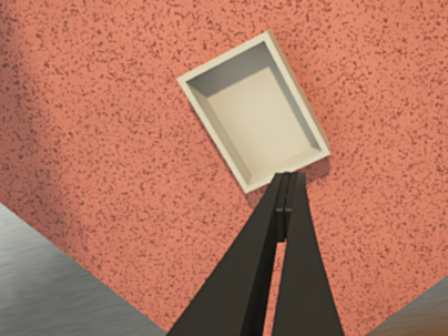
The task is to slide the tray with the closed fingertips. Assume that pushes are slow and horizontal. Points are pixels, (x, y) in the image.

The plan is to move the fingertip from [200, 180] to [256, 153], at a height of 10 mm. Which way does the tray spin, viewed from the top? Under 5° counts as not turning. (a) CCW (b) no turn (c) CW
a

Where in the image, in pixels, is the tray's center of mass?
[258, 111]

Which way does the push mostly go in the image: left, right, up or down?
right
